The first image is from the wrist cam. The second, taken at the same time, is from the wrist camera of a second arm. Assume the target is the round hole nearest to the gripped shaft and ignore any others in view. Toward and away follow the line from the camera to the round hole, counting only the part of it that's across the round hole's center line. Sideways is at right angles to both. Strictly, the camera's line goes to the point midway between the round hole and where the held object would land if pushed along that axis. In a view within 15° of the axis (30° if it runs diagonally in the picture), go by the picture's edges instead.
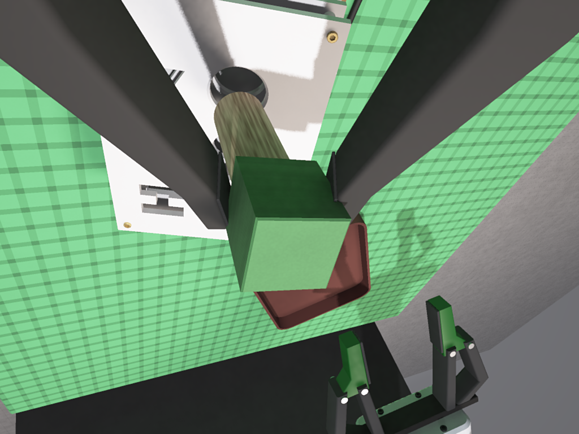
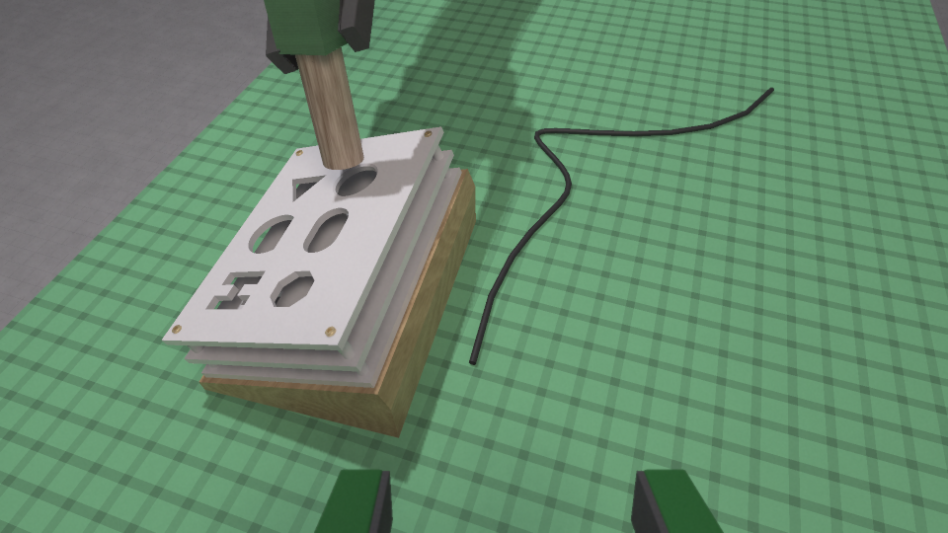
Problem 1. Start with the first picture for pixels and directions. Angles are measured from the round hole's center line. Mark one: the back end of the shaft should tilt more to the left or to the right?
left
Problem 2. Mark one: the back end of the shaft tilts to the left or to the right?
right
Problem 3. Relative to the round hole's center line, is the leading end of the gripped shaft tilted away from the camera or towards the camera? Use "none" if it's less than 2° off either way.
Away
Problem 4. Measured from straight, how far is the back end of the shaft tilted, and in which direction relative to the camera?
13°, toward the camera
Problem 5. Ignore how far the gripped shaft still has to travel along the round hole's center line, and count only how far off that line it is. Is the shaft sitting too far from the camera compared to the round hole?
Yes
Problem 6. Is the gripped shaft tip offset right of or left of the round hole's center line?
Right
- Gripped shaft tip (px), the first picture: (239, 116)
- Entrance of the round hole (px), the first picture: (237, 93)
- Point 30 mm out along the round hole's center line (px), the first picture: (233, 142)
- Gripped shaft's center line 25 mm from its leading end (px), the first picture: (251, 147)
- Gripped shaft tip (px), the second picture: (343, 160)
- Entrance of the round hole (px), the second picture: (355, 179)
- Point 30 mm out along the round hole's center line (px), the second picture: (324, 129)
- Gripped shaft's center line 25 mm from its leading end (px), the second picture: (331, 109)
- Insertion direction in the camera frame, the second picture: [0.33, 0.66, 0.67]
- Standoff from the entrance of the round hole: 12.7 mm
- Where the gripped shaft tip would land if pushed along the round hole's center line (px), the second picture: (356, 181)
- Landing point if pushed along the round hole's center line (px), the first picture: (240, 97)
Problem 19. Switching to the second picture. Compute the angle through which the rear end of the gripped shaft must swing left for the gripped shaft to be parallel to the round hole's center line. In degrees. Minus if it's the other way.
17
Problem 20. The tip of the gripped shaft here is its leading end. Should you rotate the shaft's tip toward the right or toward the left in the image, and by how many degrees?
Toward the right, 17°
